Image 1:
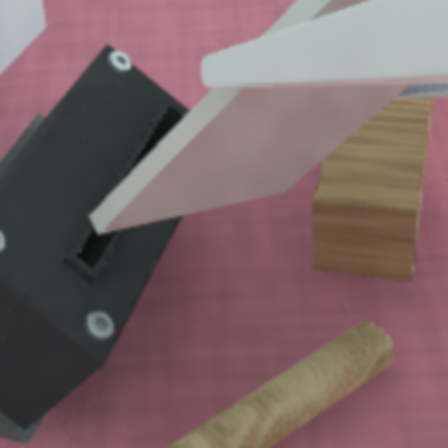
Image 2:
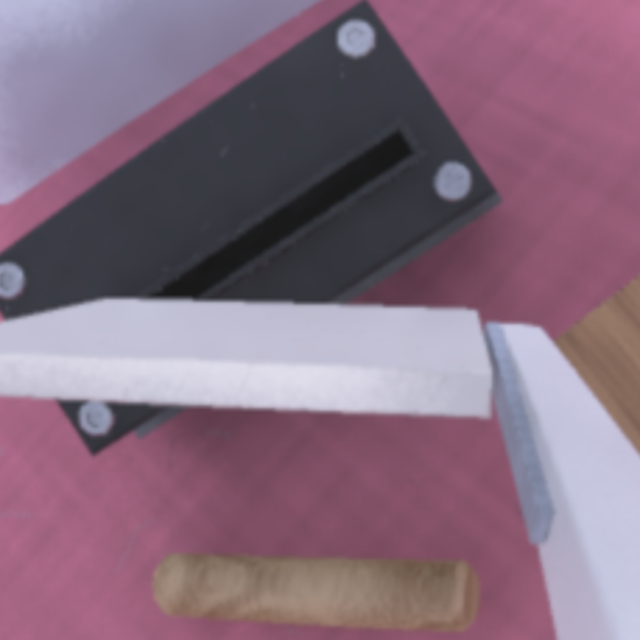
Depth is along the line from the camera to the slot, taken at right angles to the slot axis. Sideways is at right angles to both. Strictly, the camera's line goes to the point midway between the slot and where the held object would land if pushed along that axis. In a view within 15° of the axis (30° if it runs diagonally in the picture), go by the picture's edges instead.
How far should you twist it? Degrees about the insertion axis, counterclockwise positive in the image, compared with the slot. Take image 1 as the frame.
+35
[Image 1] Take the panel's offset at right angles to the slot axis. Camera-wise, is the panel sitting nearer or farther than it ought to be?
farther
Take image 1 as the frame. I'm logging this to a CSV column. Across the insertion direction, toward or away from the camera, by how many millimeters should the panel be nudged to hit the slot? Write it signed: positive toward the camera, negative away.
1.3
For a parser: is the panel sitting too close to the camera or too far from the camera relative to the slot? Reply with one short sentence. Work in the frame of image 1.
It is too far from the camera.
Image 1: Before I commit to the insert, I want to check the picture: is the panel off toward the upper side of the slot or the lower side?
It's off toward the lower side in the picture.
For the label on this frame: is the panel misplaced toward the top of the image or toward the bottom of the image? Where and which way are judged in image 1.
Bottom
